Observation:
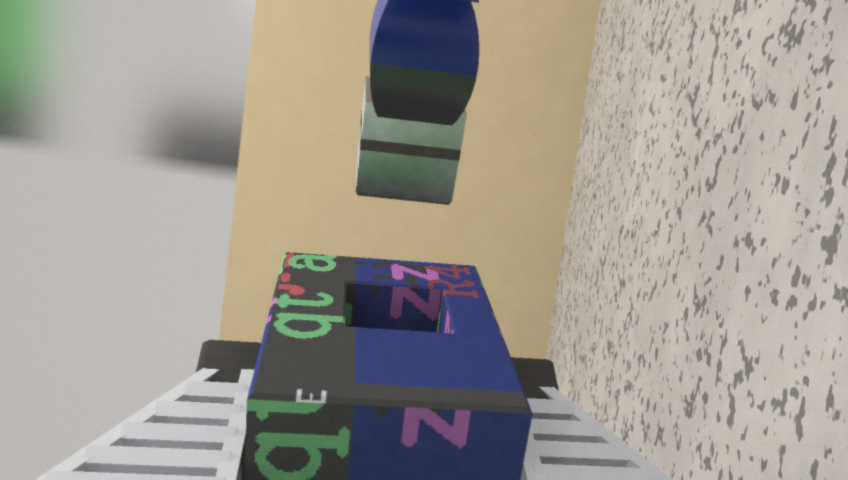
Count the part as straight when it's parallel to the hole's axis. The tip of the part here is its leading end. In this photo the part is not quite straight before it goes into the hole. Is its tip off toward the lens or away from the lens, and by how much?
Away from the lens, 6°
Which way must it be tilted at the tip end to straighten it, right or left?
right
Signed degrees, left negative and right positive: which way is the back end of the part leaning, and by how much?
+2°
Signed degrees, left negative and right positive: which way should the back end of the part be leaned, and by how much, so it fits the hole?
-2°
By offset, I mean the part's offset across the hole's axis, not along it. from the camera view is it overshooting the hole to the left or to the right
to the left
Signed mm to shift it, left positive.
-1.3 mm
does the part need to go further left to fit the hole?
no
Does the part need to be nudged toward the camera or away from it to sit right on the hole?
Toward it
